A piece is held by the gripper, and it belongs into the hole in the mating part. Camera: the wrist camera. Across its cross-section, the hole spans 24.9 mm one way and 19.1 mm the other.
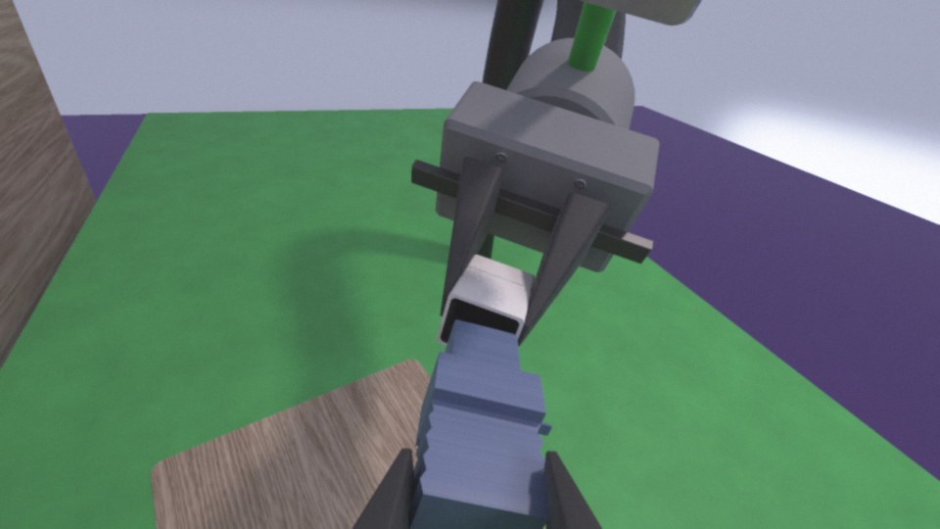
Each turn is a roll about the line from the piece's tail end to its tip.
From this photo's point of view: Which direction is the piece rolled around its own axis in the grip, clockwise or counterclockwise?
clockwise
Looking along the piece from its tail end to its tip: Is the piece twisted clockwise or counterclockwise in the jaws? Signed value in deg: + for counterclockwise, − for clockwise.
-16
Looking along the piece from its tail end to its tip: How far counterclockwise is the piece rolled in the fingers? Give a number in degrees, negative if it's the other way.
-16
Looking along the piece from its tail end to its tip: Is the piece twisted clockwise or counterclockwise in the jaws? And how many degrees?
16° clockwise
